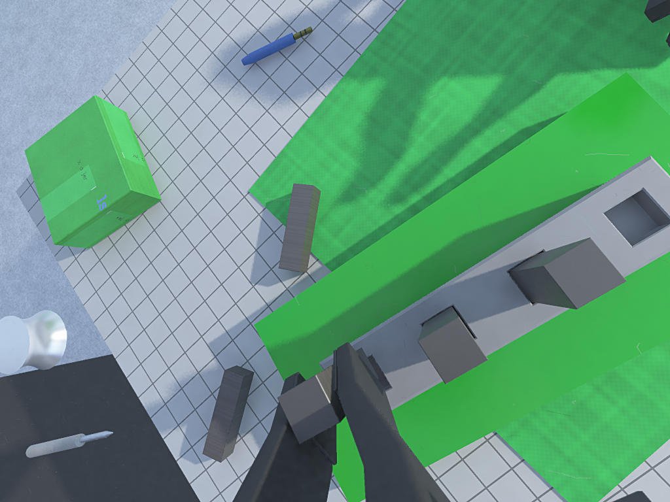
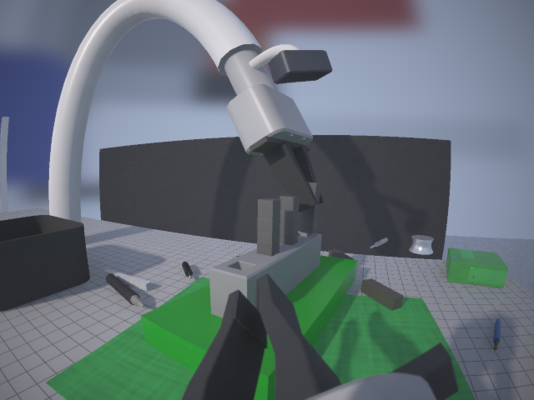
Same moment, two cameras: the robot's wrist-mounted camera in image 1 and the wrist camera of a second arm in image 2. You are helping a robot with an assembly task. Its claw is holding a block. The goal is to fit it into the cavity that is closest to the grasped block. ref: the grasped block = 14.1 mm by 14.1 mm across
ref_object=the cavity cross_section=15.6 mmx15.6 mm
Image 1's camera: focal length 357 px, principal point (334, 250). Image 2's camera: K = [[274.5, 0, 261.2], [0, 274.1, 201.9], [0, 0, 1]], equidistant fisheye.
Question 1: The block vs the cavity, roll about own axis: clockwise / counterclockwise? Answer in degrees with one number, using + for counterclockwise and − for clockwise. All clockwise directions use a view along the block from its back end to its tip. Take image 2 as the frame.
-1
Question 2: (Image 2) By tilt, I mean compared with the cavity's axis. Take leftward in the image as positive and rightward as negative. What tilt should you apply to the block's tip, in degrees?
-2°
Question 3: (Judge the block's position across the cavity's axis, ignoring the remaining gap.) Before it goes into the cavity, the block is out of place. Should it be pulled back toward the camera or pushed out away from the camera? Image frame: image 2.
Pushed out
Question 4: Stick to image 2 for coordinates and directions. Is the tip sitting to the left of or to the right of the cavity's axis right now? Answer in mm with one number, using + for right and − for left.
5.7
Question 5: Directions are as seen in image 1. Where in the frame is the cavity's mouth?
(366, 380)
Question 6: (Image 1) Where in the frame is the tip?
(356, 370)
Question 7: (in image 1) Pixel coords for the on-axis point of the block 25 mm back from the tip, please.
(339, 384)
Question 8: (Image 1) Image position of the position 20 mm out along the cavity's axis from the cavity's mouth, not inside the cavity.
(356, 393)
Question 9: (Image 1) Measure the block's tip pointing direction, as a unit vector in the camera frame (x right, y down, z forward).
[0.31, 0.11, 0.95]
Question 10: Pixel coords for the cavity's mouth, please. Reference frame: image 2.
(303, 234)
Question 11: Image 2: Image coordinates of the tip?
(308, 232)
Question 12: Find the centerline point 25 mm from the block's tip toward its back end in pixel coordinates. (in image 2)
(310, 209)
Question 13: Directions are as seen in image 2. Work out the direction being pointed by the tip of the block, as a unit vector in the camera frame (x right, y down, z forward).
[-0.06, 0.99, 0.11]
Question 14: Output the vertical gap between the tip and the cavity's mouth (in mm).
3.6 mm
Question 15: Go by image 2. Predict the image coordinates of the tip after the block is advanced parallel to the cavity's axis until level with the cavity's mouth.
(308, 235)
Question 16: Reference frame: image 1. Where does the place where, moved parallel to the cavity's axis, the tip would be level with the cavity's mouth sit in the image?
(358, 368)
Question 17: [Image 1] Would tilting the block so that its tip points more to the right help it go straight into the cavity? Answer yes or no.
no
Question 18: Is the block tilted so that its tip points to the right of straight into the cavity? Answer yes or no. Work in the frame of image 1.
yes
